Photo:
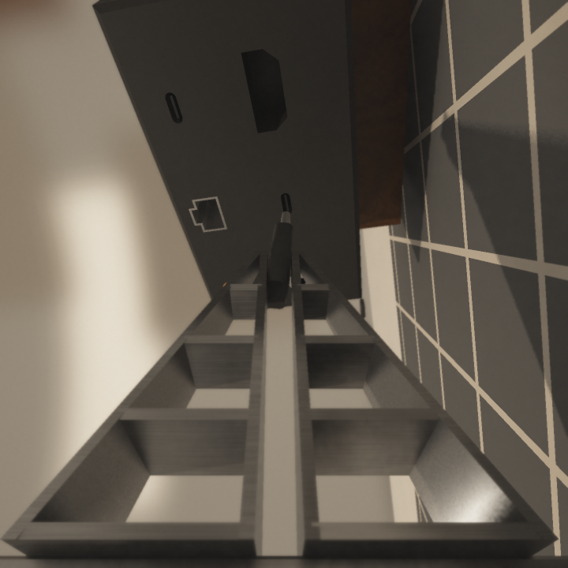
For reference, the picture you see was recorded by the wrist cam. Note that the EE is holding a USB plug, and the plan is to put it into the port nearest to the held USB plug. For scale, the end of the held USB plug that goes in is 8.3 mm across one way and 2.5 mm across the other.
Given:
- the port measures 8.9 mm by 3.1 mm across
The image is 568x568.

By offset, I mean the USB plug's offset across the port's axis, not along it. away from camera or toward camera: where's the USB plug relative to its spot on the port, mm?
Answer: toward camera, 8.8 mm
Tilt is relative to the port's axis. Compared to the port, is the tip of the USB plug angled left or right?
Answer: Right.
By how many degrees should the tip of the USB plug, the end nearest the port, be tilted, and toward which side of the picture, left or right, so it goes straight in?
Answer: 6° to the left
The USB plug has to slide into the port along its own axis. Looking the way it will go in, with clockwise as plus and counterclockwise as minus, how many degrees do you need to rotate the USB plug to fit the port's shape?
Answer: -9°
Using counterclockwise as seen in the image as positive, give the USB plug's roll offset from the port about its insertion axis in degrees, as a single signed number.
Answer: -9
